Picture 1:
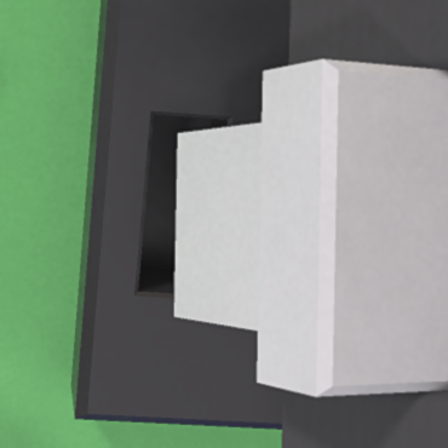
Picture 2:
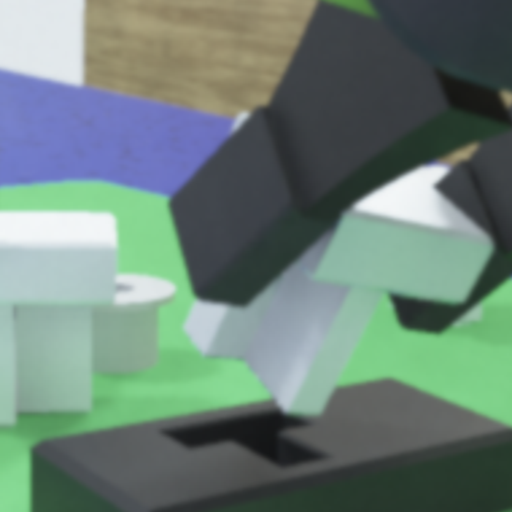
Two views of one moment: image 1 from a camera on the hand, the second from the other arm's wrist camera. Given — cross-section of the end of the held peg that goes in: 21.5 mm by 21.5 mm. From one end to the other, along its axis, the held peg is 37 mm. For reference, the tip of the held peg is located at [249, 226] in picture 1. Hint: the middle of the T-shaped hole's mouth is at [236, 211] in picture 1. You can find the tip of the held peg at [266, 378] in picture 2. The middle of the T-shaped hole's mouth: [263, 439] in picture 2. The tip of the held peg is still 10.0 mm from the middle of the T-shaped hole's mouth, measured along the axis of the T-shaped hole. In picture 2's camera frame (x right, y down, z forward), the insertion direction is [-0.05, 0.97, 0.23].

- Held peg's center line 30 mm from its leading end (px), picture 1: [410, 229]
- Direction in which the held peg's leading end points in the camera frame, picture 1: [-0.41, -0.01, 0.91]
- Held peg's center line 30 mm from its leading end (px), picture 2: [349, 214]
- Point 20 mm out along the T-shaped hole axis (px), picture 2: [267, 317]
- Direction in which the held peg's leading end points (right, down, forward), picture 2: [-0.44, 0.84, 0.32]
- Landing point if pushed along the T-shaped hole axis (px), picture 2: [264, 438]
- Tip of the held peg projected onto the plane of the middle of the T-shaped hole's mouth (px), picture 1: [235, 208]
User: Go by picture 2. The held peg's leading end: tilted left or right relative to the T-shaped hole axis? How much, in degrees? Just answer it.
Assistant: Left, 22.8 deg
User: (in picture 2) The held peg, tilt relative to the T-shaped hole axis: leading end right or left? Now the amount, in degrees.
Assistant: Left, 22.8 deg
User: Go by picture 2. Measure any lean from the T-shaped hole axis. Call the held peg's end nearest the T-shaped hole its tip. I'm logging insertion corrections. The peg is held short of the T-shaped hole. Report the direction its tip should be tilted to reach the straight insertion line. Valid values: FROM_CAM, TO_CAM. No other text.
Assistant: TO_CAM
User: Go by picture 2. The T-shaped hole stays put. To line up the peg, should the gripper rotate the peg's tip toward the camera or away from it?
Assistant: Rotate the tip 9.5° toward the camera.
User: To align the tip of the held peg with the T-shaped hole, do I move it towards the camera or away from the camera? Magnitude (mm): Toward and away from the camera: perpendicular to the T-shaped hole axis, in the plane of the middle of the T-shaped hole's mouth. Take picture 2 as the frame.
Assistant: Towards, 0.3 mm
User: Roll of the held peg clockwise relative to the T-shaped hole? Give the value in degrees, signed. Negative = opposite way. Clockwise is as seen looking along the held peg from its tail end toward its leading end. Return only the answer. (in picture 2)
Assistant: 0.0
